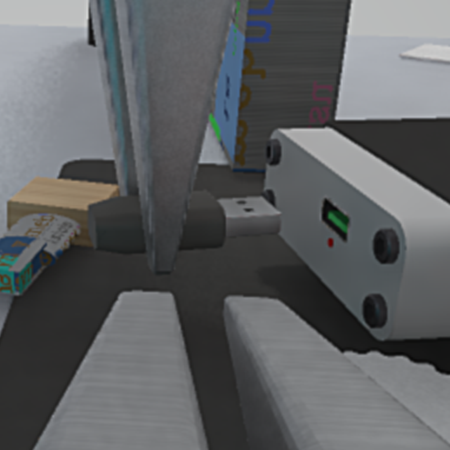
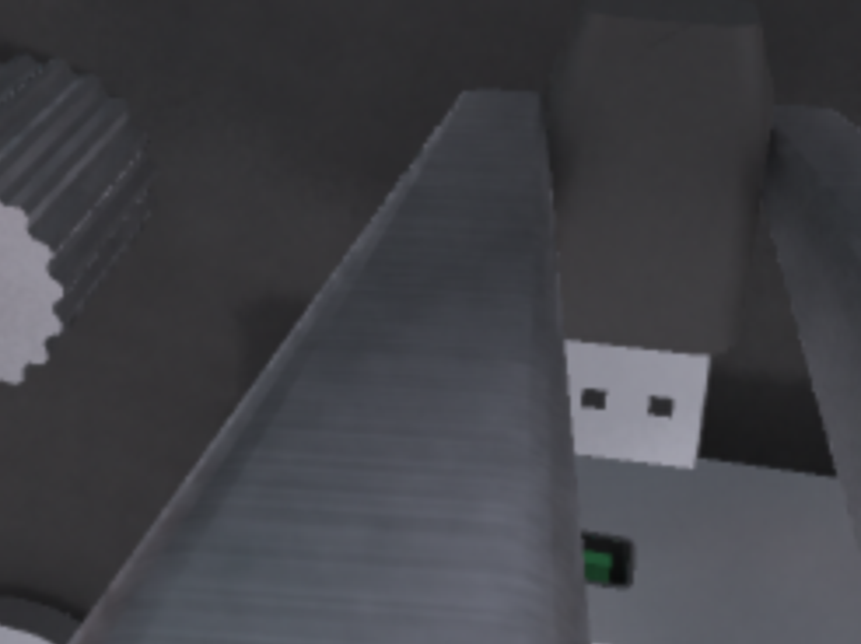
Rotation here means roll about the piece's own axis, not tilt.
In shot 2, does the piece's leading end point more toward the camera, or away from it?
Away
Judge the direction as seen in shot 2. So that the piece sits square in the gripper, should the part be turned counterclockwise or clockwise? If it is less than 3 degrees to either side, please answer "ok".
Counterclockwise
